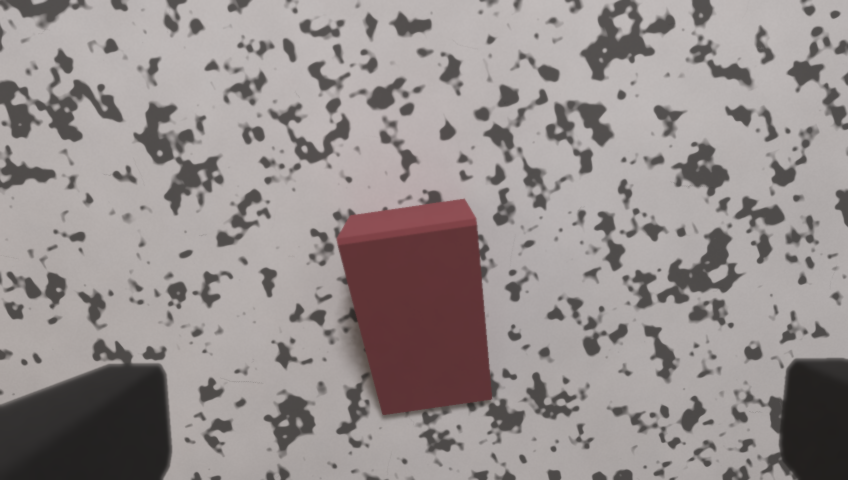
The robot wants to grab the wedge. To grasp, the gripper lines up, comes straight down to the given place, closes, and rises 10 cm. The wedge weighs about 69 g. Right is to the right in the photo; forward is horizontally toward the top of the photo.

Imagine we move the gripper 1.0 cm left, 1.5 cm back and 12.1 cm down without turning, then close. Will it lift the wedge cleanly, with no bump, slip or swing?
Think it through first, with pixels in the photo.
Open fingertips: [268, 297] and [556, 295]
Their height above the table: 2.3 cm
Way in: clear.
The fingers overlap it by 1.4 cm from their tips.
Width at the pads: 4.3 cm
Once gripped, the pads press on it about 5° from head-on.
Weight: about 69 g
Center of mass: [418, 290], 0.1 cm horizontally from the middle of where it's gripped
The pads can hold that.
Answer: Yes

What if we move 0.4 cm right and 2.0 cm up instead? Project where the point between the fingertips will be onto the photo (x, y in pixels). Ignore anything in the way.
[524, 479]

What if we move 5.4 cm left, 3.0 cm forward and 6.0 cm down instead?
[221, 177]
